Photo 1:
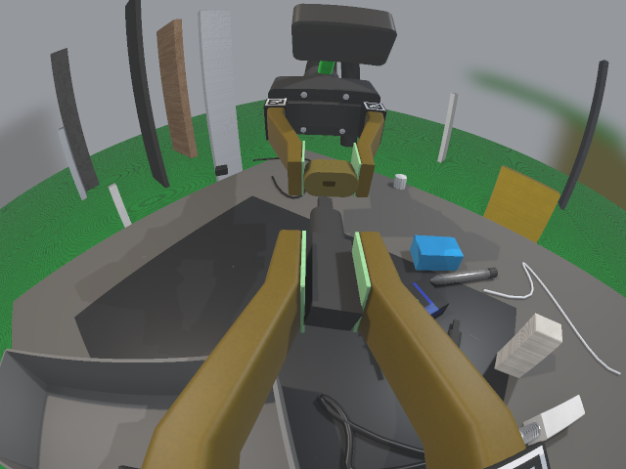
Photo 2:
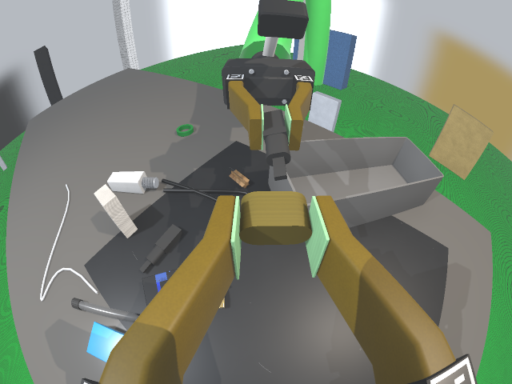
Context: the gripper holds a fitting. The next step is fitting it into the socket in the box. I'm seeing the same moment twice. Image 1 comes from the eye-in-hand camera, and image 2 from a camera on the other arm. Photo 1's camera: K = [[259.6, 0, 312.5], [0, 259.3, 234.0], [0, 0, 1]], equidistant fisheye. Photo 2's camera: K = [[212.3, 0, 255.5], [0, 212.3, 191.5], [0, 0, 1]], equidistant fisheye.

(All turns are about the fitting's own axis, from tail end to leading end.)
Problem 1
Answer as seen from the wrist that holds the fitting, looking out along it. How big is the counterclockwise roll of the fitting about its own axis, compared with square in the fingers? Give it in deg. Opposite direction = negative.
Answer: -14.3
